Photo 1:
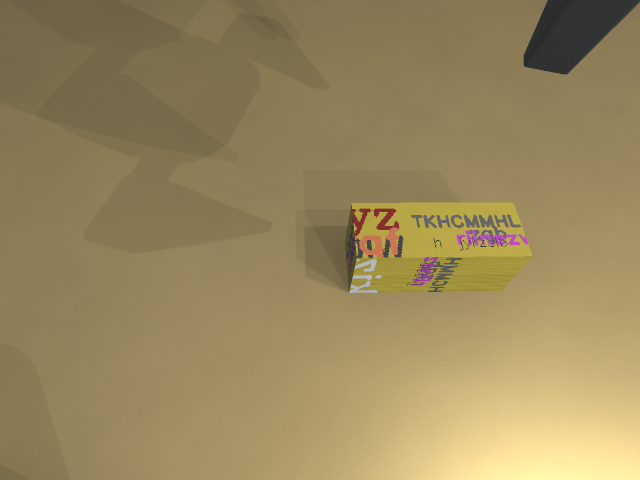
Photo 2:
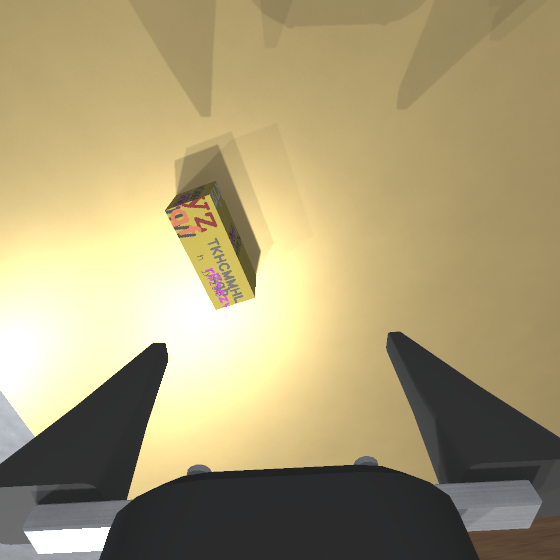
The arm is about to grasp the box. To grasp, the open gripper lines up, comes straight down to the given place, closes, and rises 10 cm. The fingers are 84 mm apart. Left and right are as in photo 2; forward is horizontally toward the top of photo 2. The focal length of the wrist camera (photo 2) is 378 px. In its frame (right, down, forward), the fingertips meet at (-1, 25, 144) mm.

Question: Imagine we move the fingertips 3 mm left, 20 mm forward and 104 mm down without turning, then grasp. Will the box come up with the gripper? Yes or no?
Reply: No

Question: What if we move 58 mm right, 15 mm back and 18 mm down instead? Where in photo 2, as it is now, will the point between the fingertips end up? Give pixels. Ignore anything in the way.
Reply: (406, 343)

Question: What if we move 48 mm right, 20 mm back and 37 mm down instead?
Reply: (373, 328)
